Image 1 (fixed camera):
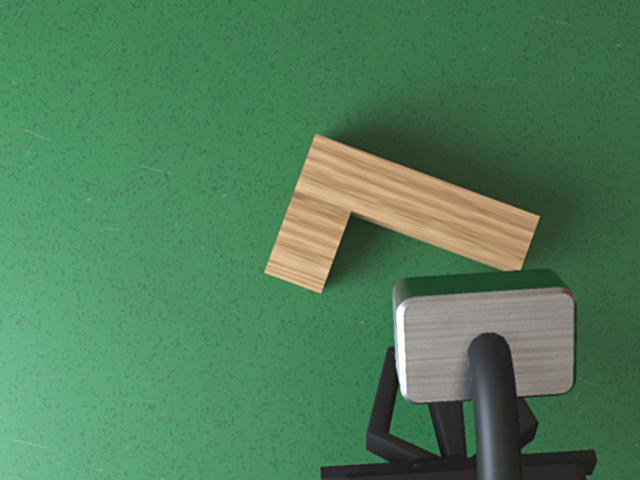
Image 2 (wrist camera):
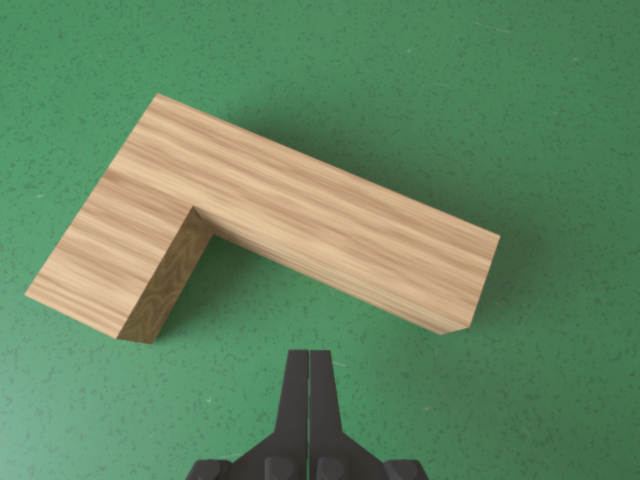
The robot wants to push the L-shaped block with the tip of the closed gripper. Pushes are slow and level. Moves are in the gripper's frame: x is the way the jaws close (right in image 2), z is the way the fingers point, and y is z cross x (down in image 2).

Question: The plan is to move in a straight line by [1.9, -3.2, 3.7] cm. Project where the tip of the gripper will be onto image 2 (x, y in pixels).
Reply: [371, 207]

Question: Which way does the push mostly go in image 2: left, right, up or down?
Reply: up

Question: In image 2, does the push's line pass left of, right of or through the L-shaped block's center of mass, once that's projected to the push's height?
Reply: Right of it

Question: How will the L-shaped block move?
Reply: It slides, and turns counterclockwise by about 25° (seen from above).

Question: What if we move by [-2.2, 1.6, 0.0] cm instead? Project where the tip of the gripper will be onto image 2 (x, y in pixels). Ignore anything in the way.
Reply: [238, 402]

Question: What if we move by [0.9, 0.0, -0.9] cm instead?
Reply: [341, 393]
